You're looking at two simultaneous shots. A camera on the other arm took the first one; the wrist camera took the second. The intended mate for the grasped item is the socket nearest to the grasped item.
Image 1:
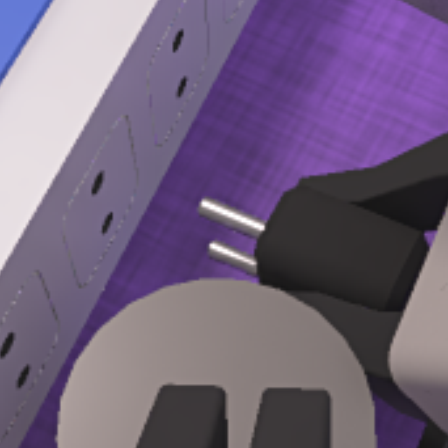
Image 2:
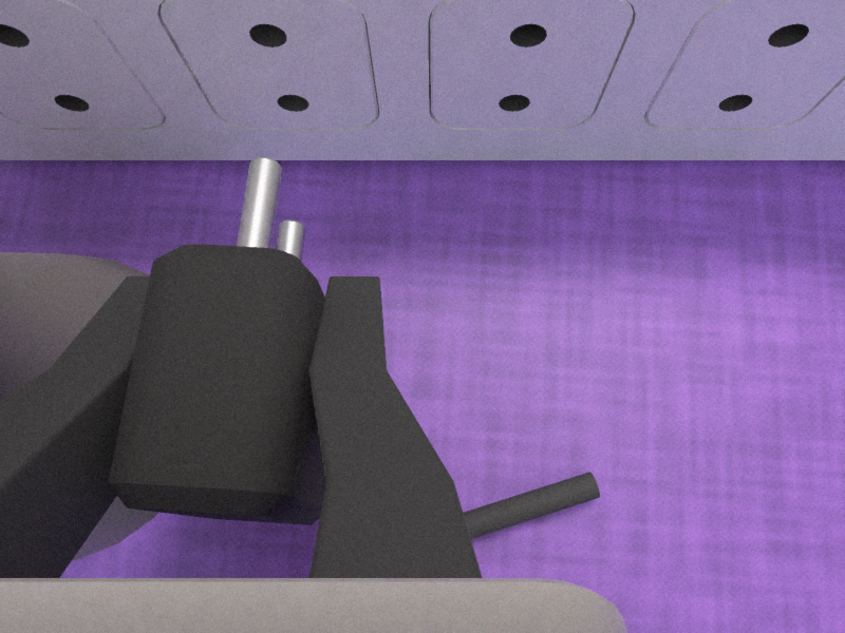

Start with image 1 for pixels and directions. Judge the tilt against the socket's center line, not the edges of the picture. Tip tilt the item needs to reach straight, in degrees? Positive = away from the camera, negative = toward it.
-5°
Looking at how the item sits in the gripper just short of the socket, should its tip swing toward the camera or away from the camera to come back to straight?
Its tip should swing 5° toward the camera.
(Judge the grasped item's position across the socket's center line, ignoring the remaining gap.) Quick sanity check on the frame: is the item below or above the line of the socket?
Above
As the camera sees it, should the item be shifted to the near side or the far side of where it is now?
the far side
